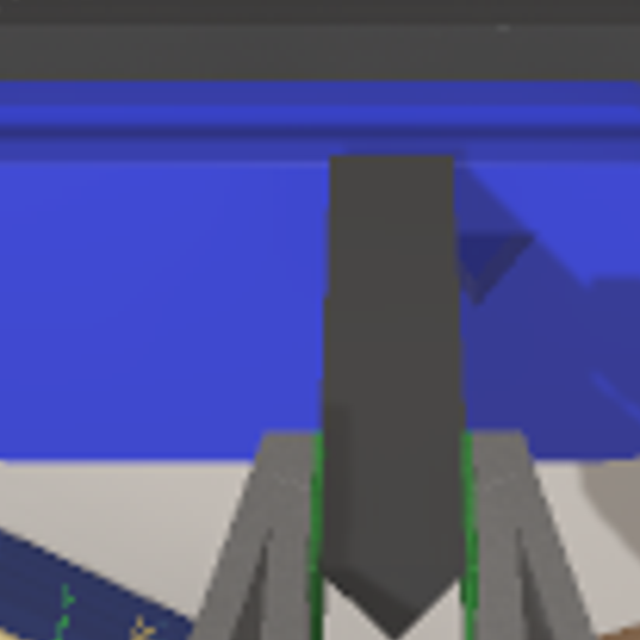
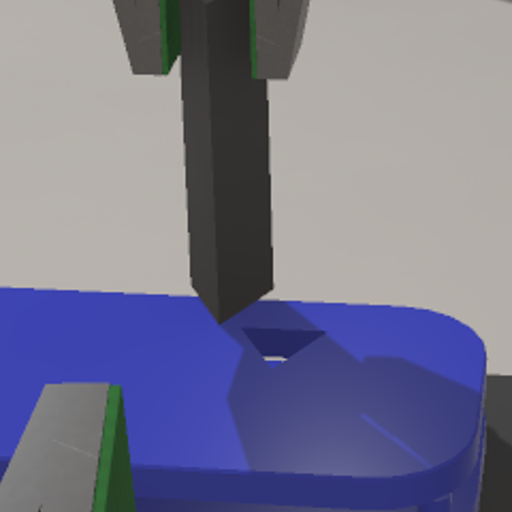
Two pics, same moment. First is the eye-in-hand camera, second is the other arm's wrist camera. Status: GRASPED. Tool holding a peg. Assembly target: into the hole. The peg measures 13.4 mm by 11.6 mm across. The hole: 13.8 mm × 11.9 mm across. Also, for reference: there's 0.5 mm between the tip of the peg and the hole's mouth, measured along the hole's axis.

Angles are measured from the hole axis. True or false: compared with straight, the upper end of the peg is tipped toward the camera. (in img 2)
True
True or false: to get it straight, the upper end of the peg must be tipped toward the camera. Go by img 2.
False
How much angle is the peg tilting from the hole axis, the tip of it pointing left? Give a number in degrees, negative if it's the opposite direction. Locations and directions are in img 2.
0
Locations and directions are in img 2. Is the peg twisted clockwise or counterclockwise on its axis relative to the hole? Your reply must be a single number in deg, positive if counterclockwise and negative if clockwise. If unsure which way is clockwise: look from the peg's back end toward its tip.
0
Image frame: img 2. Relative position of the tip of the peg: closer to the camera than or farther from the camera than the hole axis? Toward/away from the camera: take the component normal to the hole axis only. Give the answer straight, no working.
Farther
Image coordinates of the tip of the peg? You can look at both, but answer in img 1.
(390, 181)
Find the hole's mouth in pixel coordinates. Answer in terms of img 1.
(478, 257)
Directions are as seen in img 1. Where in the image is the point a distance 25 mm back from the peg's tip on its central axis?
(392, 348)
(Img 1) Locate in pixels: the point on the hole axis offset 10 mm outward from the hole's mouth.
(482, 317)
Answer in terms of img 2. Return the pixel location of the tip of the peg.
(227, 299)
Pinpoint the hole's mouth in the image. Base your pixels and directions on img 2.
(280, 342)
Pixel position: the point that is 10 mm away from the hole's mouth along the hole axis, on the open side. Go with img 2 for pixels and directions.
(278, 283)
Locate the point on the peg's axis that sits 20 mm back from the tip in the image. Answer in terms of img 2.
(223, 186)
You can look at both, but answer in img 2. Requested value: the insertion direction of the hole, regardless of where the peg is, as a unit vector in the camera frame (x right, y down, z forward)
[0.00, 0.93, 0.38]
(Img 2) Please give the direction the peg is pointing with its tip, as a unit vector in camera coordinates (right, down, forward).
[0.00, 0.91, 0.41]
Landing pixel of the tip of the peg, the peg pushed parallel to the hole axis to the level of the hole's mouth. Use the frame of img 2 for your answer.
(228, 302)
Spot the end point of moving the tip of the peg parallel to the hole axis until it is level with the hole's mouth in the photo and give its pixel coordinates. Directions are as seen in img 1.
(390, 179)
